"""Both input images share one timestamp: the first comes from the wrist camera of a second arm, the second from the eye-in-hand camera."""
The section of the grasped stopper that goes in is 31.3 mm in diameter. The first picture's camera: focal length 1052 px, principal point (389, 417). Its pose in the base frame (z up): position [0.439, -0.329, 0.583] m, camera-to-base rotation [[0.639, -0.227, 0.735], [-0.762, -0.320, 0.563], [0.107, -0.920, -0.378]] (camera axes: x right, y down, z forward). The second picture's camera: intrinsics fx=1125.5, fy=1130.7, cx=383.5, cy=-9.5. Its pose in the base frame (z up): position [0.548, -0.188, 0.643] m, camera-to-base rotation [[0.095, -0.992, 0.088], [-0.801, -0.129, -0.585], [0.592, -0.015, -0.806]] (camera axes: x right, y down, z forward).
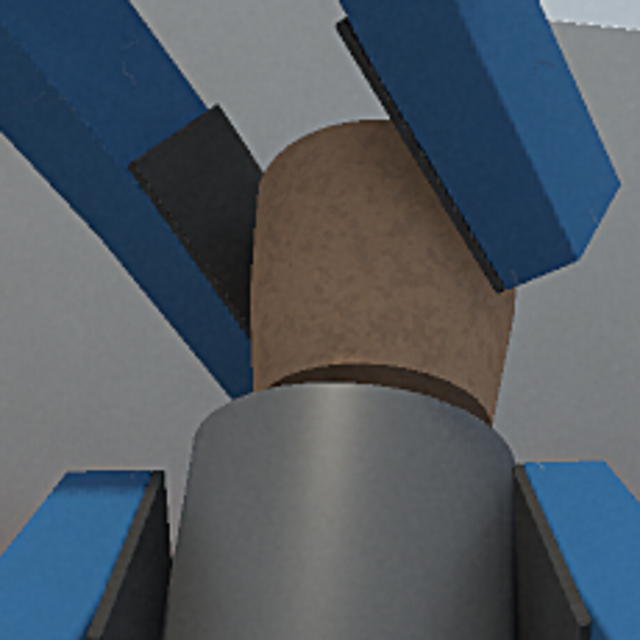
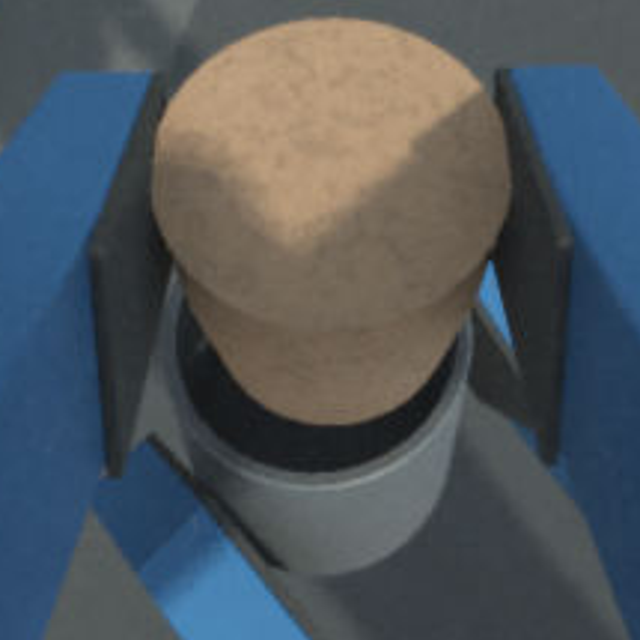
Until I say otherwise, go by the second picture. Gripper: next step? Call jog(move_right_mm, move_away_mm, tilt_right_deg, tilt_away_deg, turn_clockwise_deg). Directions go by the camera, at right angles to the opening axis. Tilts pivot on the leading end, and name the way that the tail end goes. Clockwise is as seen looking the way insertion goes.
jog(-1.9, -0.5, 0, 0, 0)
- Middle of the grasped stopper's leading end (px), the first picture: (372, 425)
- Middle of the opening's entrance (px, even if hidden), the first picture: (354, 461)
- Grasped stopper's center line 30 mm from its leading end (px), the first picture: (389, 214)
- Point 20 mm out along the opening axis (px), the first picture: (366, 312)
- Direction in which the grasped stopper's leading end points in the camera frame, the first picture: [-0.06, 0.88, -0.47]
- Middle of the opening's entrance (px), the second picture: (317, 327)
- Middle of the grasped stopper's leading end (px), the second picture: (333, 305)
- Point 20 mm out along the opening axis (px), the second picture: (314, 240)
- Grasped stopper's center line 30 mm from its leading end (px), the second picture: (332, 157)
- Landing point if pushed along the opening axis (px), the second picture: (333, 322)
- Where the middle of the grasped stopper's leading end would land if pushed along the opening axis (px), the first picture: (370, 459)
